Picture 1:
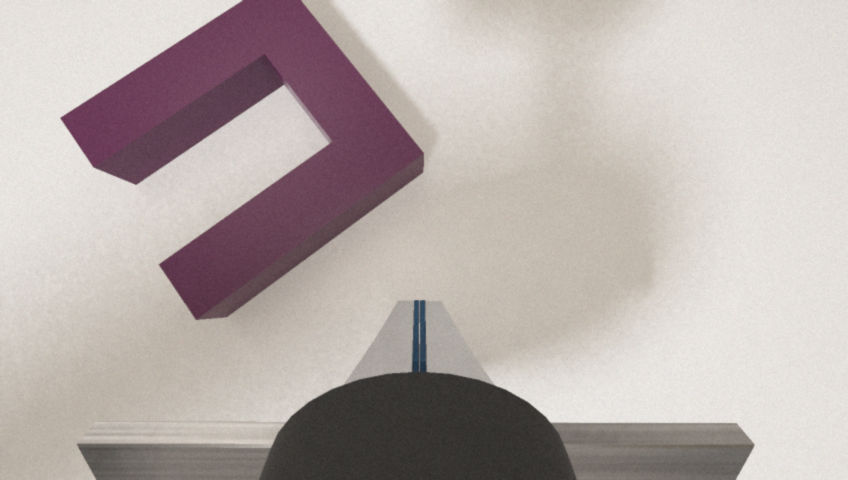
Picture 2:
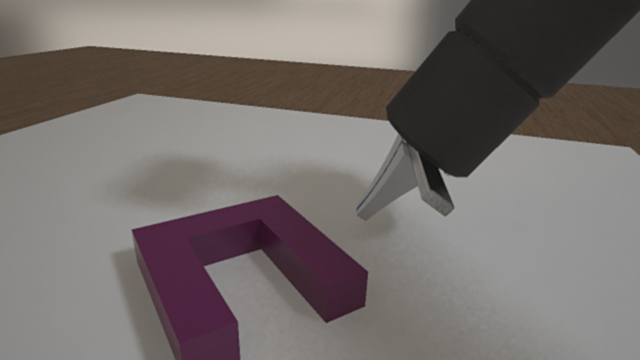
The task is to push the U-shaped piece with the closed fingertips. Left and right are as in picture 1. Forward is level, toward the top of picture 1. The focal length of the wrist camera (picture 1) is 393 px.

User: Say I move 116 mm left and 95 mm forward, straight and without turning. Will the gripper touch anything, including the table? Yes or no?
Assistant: Yes

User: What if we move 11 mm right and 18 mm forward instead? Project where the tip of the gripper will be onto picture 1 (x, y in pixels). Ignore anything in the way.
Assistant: [452, 254]

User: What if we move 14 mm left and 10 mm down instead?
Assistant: [380, 307]

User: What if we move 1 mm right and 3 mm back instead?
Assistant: [423, 317]

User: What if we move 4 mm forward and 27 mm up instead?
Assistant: [419, 294]

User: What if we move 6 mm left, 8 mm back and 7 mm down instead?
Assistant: [402, 329]
